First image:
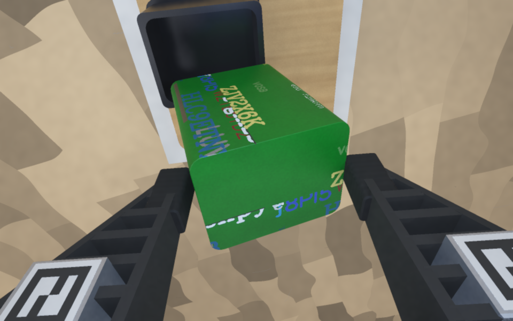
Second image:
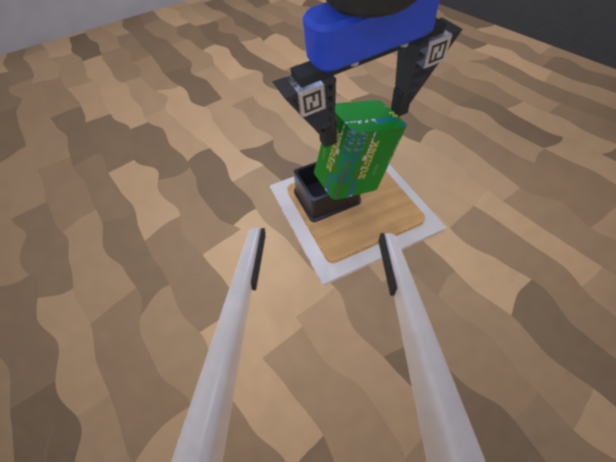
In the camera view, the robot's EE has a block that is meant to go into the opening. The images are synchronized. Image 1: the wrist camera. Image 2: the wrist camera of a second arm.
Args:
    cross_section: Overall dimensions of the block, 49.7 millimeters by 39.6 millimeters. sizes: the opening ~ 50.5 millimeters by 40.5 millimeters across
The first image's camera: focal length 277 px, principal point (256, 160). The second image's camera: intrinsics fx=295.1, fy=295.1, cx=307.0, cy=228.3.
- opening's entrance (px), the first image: (208, 59)
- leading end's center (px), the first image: (228, 110)
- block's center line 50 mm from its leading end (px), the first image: (261, 165)
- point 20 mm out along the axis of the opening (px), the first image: (206, 73)
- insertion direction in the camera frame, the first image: [-0.10, -0.59, 0.80]
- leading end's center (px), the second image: (345, 180)
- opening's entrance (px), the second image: (327, 175)
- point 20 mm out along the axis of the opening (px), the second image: (328, 160)
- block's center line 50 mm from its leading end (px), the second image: (362, 132)
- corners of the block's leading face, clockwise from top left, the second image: (312, 171), (357, 163), (379, 189), (332, 200)
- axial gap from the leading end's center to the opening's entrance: 11.7 mm
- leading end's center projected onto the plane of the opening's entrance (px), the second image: (344, 188)
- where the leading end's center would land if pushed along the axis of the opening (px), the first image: (228, 100)

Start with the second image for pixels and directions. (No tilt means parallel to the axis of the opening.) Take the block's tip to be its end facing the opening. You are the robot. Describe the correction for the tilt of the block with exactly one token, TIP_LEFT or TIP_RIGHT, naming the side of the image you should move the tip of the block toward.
TIP_RIGHT

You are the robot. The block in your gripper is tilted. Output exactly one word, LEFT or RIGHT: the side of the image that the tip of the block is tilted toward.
LEFT

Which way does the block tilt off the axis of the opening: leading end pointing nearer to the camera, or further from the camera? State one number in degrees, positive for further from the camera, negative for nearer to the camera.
-7

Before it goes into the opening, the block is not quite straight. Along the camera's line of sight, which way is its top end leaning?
Away from the camera

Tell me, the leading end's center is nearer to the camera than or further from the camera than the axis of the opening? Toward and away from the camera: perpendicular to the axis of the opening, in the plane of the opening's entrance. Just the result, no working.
nearer

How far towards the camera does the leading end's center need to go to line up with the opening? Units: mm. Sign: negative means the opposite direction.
-16.0

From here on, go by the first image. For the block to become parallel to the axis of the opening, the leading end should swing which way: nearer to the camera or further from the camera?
nearer

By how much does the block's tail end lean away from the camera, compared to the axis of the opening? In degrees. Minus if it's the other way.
-3
